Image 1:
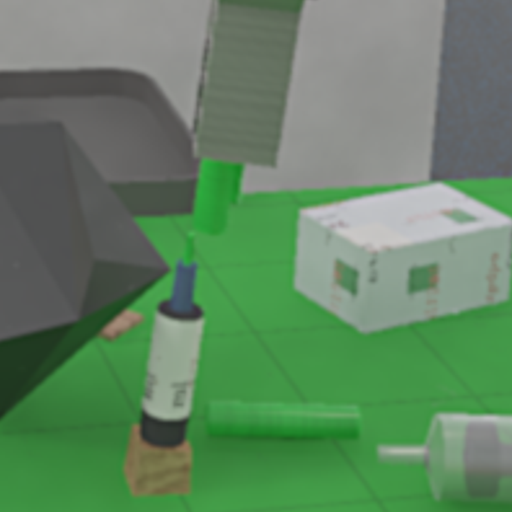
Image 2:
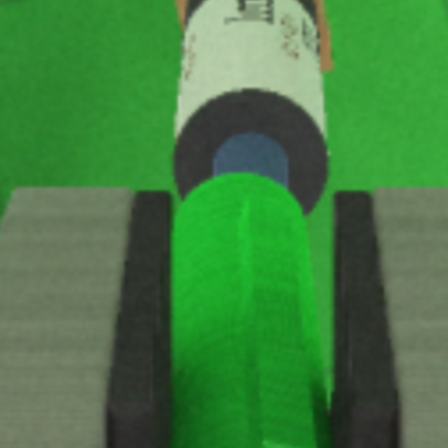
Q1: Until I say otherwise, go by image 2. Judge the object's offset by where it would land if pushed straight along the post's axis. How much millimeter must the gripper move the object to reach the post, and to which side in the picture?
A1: 1 mm to the right
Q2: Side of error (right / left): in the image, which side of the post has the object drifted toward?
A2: Left
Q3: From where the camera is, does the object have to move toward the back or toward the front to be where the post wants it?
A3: back
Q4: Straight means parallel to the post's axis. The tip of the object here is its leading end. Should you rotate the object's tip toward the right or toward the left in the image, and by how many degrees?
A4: Toward the right, 2°
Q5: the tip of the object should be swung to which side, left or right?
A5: right
